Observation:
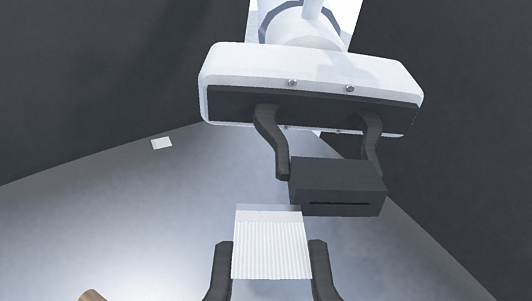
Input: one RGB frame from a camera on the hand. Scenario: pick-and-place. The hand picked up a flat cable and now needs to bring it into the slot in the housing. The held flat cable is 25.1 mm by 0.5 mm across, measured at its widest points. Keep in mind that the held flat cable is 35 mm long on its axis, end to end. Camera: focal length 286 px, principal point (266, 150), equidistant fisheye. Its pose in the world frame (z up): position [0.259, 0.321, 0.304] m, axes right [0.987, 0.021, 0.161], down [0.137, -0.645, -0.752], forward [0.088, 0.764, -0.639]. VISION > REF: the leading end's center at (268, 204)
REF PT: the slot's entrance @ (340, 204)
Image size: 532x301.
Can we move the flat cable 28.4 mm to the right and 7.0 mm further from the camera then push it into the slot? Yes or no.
Yes. It's already straight, so go ahead.
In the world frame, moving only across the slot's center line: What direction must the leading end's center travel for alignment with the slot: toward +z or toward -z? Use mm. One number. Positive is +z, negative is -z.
3.9
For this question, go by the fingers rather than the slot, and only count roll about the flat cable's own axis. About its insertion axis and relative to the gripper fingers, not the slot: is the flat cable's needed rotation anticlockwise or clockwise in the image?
anticlockwise
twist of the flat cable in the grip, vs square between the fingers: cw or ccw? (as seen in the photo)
cw
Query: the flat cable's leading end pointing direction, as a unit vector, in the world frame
[-0.02, 0.98, -0.18]
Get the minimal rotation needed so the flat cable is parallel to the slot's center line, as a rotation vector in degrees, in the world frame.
[0, 0, -1]
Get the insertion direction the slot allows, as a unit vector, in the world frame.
[0.00, 0.98, -0.17]
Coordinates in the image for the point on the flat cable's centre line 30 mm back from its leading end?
(271, 266)
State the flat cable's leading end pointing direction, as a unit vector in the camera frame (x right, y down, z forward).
[-0.03, -0.51, 0.86]
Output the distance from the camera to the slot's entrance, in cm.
11.8 cm
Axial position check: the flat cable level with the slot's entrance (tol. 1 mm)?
Yes
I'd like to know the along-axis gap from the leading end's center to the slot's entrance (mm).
0.4 mm
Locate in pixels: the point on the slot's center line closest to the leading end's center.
(340, 204)
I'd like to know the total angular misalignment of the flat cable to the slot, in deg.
1 degree
